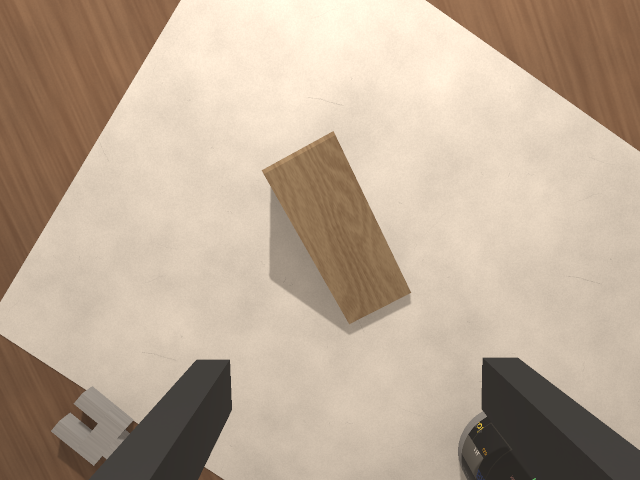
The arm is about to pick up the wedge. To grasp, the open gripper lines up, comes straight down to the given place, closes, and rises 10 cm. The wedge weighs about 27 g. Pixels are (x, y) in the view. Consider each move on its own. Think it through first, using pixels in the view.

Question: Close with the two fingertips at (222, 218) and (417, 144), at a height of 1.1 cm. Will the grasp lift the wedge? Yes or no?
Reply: Way in: clear.
The fingers overlap it by 1.3 cm from their tips.
Width at the pads: 3.8 cm
Once gripped, the pads press on it about 5° from head-on.
Weight: about 27 g
Center of mass: (330, 215), 1.8 cm horizontally from the middle of where it's gripped
The pads can hold that.
Answer: Yes

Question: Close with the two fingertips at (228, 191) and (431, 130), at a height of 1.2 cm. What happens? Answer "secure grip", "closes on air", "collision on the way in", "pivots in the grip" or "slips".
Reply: Way in: clear.
The fingers overlap it by 1.1 cm from their tips.
Width at the pads: 3.7 cm
Once gripped, the pads press on it head-on.
Weight: about 27 g
Center of mass: (330, 215), 2.6 cm horizontally from the middle of where it's gripped
The pads can hold that.
Answer: secure grip

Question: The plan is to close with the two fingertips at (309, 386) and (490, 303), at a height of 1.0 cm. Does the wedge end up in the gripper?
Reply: Way in: clear.
Between the pads: nothing. They close 3.6 cm to the side of it.
Answer: No
